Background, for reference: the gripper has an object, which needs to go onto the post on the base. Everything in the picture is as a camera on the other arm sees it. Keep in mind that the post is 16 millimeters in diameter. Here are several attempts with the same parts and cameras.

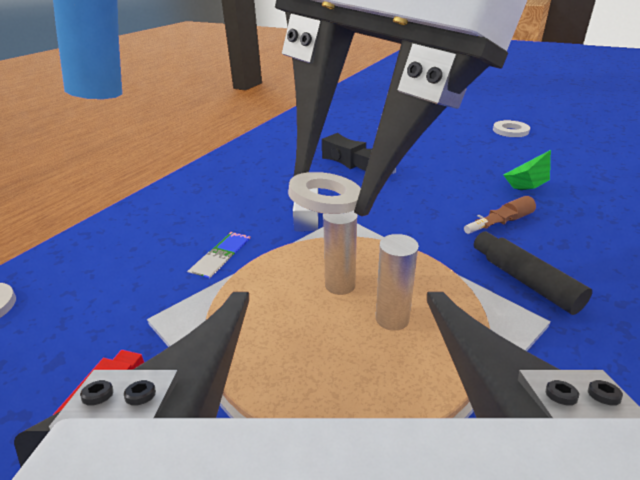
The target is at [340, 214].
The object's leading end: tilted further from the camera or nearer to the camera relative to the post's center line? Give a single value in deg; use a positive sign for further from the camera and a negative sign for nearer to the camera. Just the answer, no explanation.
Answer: -3

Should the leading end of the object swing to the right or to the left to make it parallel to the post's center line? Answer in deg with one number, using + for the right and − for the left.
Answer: +10

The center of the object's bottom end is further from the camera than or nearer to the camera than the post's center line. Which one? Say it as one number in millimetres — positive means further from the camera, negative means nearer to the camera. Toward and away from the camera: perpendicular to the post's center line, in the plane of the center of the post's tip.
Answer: -4.4

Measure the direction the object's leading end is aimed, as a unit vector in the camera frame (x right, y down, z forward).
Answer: [-0.14, 0.85, 0.51]

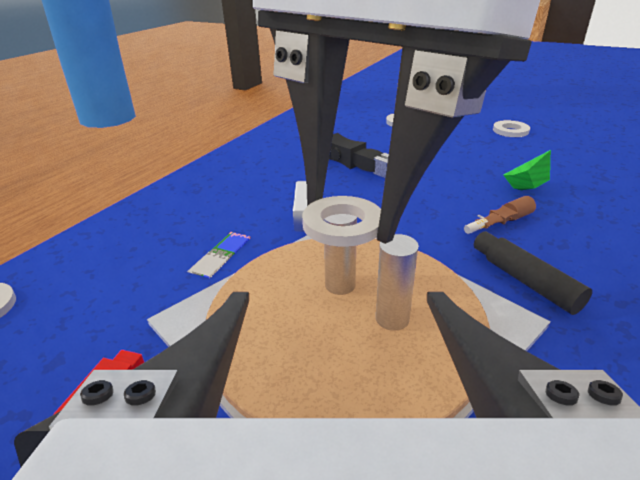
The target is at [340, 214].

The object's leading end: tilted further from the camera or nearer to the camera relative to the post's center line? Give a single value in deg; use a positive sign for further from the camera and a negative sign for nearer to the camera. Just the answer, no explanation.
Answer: -1

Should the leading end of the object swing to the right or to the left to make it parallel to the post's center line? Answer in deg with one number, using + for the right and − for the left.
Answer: +1

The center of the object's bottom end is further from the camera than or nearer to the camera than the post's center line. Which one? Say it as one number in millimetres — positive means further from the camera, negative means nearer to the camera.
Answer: -26.3

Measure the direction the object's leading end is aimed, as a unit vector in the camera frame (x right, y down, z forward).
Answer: [0.01, 0.84, 0.54]

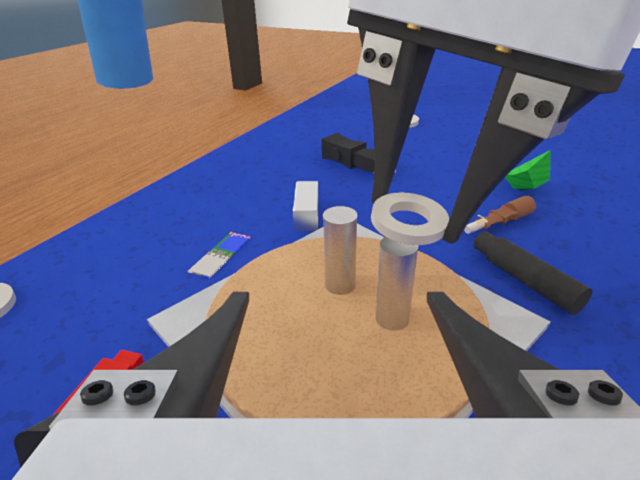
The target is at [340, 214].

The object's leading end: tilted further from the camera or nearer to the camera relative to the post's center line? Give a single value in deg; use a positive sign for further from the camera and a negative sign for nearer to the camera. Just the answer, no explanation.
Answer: +3

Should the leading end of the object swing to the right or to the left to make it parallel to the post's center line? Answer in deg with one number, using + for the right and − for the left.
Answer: +5

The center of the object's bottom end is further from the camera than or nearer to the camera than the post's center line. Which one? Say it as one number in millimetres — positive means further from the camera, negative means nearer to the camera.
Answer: -12.1

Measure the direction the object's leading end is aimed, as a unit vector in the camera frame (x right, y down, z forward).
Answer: [-0.06, 0.79, 0.61]

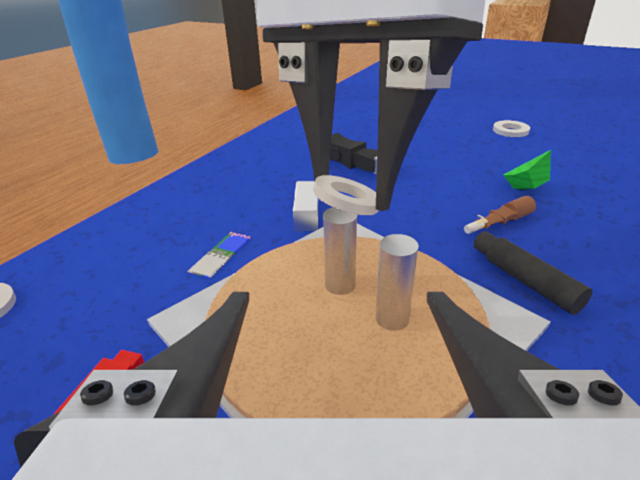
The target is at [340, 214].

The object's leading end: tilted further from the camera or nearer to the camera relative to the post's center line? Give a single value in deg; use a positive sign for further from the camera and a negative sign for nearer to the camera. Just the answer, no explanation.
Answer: -9

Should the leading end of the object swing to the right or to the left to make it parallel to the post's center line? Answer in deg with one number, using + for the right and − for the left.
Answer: +18

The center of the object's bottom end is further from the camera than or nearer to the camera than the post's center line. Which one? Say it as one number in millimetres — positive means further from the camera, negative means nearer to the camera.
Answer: +4.4

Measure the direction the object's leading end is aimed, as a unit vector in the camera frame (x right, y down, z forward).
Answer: [-0.29, 0.86, 0.42]
